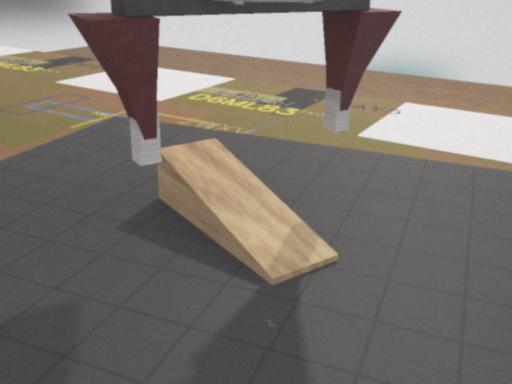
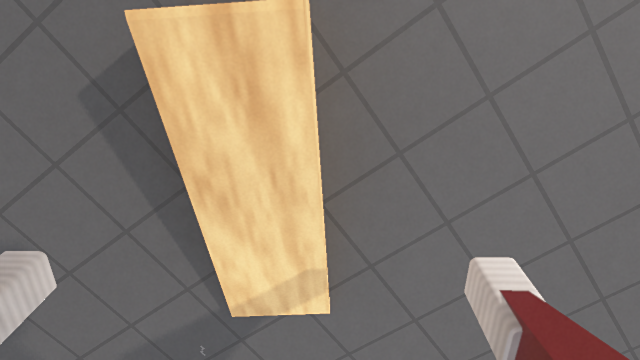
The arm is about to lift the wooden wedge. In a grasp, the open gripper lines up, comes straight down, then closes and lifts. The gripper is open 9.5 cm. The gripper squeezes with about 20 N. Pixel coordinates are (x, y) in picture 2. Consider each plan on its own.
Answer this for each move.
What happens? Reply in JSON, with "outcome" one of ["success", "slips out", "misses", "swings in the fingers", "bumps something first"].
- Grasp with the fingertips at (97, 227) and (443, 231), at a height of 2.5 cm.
{"outcome": "misses"}
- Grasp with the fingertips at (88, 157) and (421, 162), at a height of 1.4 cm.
{"outcome": "success"}
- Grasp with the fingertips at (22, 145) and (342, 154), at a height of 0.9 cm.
{"outcome": "success"}
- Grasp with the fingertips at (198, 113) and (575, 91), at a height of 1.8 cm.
{"outcome": "bumps something first"}
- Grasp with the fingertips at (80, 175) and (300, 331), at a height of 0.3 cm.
{"outcome": "slips out"}
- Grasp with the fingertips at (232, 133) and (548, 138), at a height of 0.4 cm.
{"outcome": "bumps something first"}
